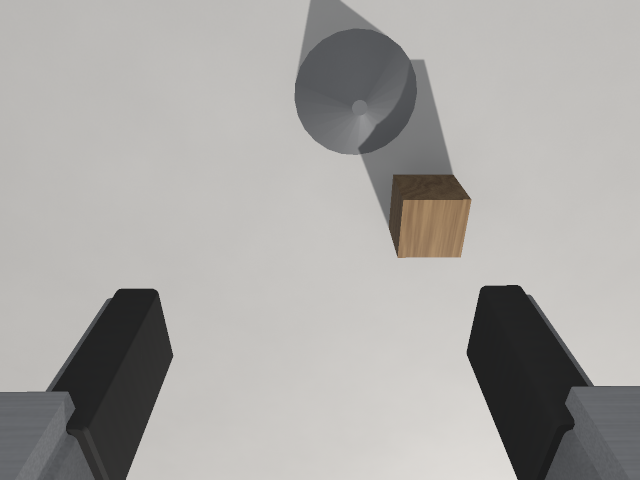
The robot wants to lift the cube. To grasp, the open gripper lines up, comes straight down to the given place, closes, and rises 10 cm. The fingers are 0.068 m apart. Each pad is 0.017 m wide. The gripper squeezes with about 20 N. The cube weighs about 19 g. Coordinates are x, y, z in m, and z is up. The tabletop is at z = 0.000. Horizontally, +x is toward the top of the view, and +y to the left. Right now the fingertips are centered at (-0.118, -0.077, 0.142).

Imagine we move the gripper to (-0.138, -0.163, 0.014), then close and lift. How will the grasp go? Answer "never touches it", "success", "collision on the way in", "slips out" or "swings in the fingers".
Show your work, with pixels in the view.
Open fingertips: (421, 183) and (557, 181)
Their height above the table: 0.014 m
Way in: a finger hits the cube at (409, 215).
Answer: collision on the way in
